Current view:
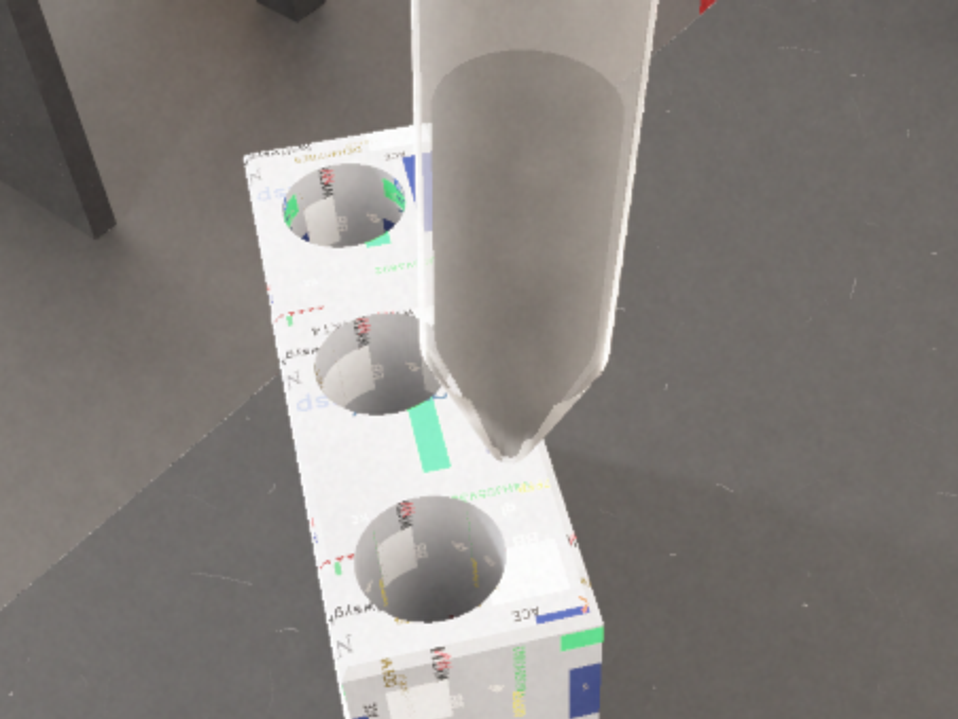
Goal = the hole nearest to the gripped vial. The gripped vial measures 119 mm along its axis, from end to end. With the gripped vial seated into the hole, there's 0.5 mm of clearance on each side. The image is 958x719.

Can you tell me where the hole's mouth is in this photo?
[430, 557]

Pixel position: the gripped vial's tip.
[509, 446]

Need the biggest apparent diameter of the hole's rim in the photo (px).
154 px

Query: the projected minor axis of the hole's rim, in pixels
126 px

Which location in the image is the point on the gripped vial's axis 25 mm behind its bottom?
[515, 339]

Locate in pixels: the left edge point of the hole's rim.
[353, 564]

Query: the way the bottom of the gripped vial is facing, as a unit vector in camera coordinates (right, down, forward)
[-0.05, 0.59, 0.80]

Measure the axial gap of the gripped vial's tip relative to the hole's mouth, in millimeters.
41.0 mm

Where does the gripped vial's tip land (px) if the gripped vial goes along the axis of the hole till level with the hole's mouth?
[516, 583]

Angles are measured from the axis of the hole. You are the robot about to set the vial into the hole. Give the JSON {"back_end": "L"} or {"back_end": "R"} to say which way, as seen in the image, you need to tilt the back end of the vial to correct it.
{"back_end": "L"}

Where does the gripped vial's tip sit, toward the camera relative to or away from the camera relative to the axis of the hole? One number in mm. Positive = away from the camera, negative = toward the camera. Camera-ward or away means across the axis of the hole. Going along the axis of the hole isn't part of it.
-7.8
